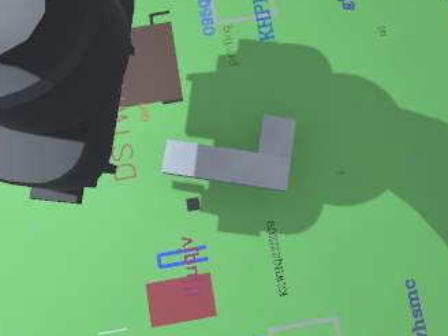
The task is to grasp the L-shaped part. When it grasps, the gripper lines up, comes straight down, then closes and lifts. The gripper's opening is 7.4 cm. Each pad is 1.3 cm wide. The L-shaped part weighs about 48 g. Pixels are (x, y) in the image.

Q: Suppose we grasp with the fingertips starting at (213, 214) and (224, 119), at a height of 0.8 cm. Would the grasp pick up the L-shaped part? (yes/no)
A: yes
